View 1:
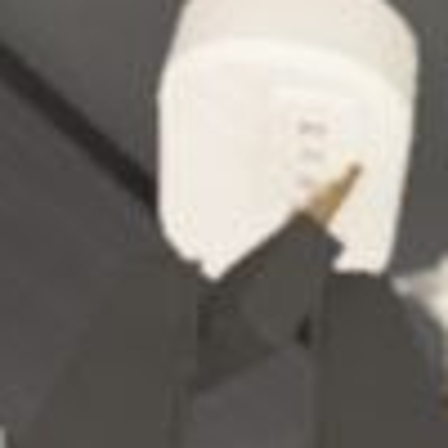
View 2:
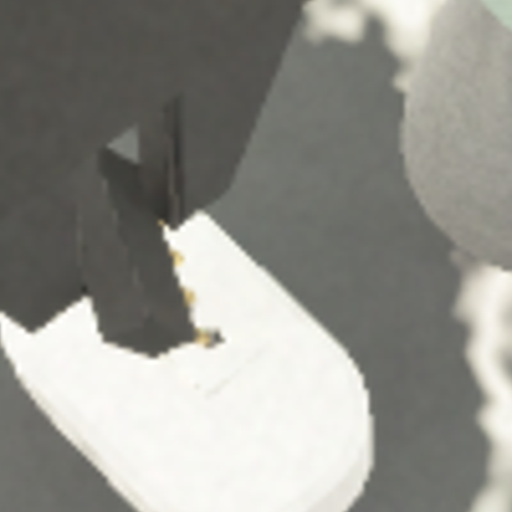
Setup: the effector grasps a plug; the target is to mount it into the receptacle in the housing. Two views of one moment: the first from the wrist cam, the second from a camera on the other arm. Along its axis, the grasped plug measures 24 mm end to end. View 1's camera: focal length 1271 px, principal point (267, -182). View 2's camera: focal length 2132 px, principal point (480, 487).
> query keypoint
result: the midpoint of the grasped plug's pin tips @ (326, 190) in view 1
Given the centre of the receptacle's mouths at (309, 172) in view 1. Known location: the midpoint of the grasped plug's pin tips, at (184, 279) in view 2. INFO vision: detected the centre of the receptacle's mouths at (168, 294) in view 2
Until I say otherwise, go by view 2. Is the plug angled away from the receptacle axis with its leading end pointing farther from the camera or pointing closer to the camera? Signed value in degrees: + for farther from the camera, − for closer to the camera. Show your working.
Leading end at (184, 279)
20 mm back along its center line: (111, 246)
If it were straight, that would be at (161, 200)
The difference has a component of 25.2 px closer to the camera
At about 8.19 px/mm, that's 25.2 / 8.19 = 3.1 mm
Its tail end leans asin(3.1 / 20) = 9° that way, so its leading end points farther from the camera
=> 9

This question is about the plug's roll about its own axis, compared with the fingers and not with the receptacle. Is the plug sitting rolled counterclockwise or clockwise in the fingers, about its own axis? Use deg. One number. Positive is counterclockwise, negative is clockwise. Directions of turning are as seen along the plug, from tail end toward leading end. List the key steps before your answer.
Across its leading end, its midline runs from (163, 214) to (205, 344)
Square in the fingers, that would run from (137, 233) to (231, 326)
So it's rolled about 26° clockwise
=> -26

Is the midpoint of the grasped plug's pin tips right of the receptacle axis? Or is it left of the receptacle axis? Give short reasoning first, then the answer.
Leading end at (184, 279), receptacle at (168, 294)
Gap along the axis ≈ 1.7 mm
Pushed straight in, it lands at (185, 285)
Its miss has a component of 19.7 px right
Scale that way ≈ 8.48 px/mm
Offset = 19.7 / 8.48 = 2.3 mm
=> right

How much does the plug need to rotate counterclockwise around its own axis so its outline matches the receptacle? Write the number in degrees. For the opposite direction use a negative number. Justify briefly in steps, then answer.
Across its leading end, its midline runs from (163, 214) to (205, 344)
Matched to the receptacle, that would run from (137, 233) to (231, 326)
So it's rolled about 26° clockwise
=> 26

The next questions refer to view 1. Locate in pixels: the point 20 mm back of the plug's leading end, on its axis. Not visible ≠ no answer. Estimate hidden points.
(236, 326)

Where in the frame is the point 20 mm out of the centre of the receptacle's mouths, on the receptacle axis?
(283, 329)

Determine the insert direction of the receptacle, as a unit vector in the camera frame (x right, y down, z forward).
[0.16, -0.61, 0.78]

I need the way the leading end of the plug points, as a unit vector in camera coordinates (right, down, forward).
[0.51, -0.51, 0.69]

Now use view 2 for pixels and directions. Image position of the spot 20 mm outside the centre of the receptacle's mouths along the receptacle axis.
(143, 217)

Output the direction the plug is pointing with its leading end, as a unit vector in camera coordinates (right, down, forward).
[0.26, 0.09, 0.96]

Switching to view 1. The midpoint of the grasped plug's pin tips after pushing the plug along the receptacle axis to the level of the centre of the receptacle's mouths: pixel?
(328, 178)

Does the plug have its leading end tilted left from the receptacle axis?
no

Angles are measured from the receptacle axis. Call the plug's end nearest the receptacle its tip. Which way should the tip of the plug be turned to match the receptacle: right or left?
Left
